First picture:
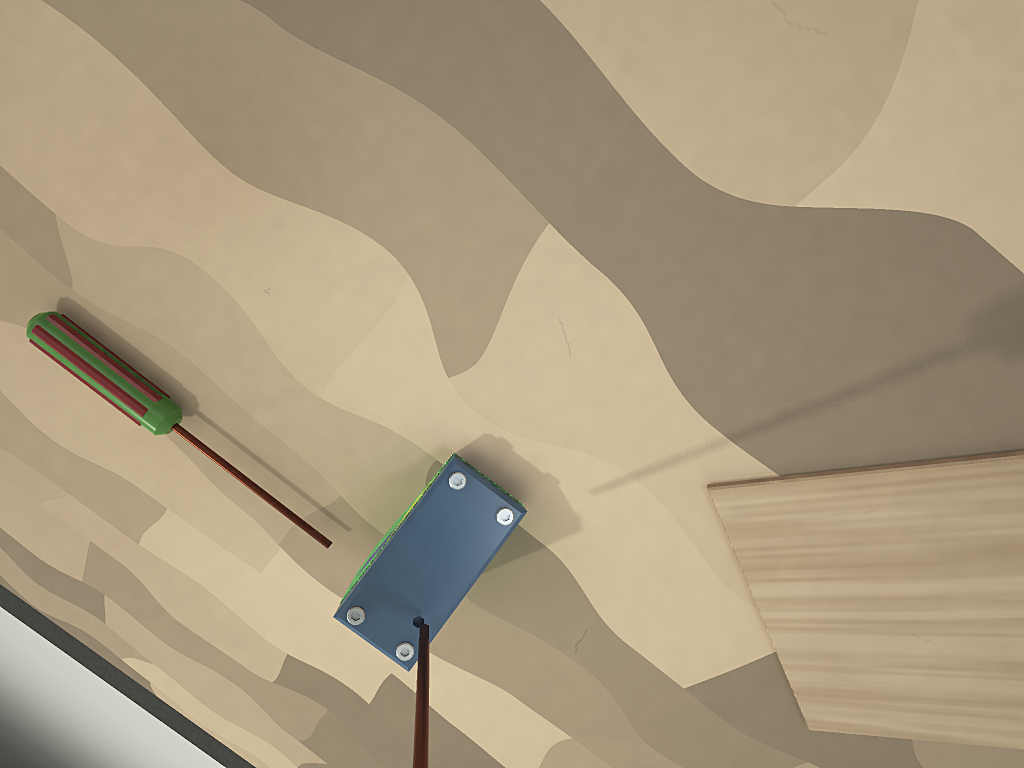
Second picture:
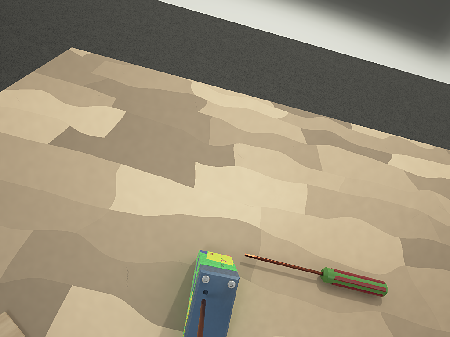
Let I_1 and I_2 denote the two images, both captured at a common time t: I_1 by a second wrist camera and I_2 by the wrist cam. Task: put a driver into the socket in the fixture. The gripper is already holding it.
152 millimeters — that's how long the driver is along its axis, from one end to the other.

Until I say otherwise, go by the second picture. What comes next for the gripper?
Swing the driver's tail end 3 deg right and 4 deg away from the camera, pivoting on its tip. Turn it 11 deg clockwise, as seen from its tail end. Shift the driver 0.17 cm right and 0.19 cm towards the camera. Then guide it straight in.
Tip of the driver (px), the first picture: (424, 628)
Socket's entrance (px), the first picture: (418, 621)
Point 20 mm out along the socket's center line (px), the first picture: (415, 644)
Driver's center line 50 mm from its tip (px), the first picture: (421, 718)
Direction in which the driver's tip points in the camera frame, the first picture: [-0.12, -0.05, 0.99]
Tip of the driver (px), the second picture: (203, 300)
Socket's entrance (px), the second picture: (205, 292)
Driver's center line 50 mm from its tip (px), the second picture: (200, 334)
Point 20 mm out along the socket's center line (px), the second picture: (206, 304)
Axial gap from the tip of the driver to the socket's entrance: 0.99 cm
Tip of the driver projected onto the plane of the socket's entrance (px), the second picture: (203, 295)
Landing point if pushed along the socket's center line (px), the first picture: (425, 617)
